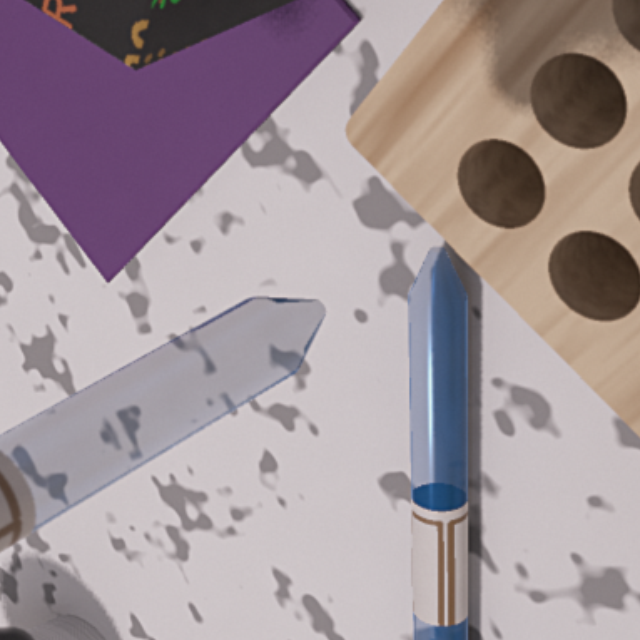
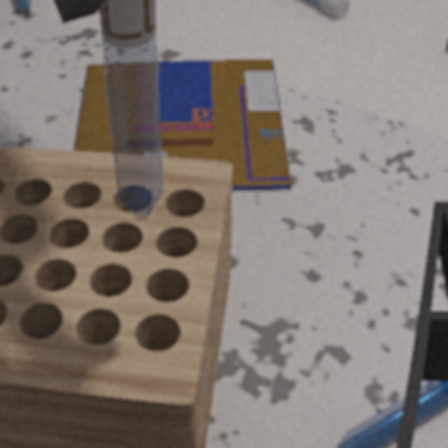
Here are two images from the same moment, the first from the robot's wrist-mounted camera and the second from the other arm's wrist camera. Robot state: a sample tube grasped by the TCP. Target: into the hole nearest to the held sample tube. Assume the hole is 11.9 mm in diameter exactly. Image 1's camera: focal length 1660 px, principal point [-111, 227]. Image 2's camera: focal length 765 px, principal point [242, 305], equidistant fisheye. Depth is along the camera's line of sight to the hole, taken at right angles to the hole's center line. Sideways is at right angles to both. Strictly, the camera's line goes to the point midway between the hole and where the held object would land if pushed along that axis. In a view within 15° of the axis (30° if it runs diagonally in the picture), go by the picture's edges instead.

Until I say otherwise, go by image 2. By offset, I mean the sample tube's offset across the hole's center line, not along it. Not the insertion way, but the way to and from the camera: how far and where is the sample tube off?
1.4 mm too far from the camera
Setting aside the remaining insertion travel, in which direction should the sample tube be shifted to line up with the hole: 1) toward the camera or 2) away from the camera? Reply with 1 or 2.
1
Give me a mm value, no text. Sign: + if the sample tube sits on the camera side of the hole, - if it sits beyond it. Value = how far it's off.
-1.4
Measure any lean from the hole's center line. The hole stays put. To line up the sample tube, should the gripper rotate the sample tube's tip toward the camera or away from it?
Rotate the tip 2° toward the camera.
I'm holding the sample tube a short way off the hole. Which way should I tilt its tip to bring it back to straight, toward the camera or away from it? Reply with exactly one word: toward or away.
toward
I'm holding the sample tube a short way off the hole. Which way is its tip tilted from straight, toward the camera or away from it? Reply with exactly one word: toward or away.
away
